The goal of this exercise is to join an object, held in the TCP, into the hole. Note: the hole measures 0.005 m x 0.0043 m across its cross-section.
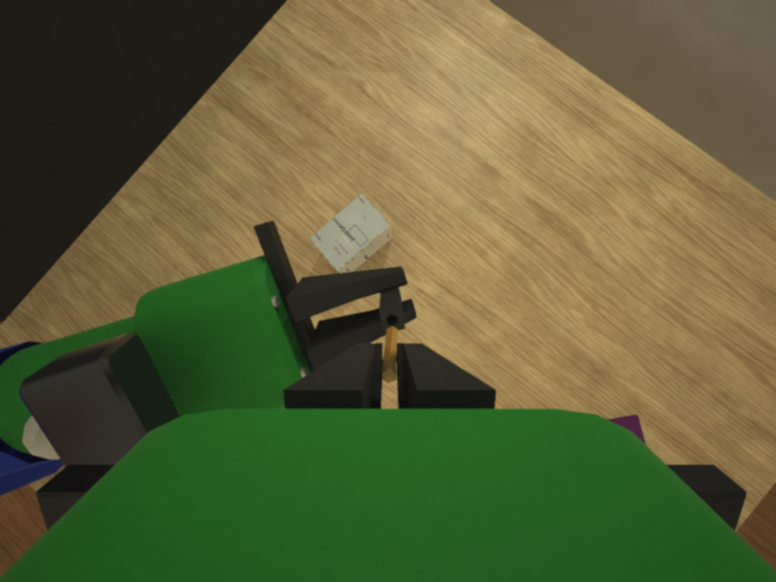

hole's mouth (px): (392, 320)
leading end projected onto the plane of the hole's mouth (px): (391, 317)
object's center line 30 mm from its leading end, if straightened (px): (393, 376)
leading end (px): (392, 331)
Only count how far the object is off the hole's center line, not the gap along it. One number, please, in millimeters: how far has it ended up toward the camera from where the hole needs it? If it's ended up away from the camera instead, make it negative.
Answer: +1 mm
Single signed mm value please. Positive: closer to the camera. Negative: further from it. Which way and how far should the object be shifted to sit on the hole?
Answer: -1
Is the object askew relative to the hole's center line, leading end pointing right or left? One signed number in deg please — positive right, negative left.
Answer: +2.3
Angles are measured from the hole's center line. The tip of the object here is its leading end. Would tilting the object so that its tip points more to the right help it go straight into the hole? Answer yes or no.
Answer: no
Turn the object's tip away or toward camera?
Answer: toward
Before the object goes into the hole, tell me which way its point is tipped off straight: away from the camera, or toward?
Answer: Away
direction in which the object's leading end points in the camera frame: [0.04, -0.24, 0.97]
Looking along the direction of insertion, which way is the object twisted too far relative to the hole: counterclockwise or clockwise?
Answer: clockwise
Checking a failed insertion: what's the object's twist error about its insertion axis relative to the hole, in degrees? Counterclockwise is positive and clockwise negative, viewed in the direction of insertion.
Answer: -13.9°
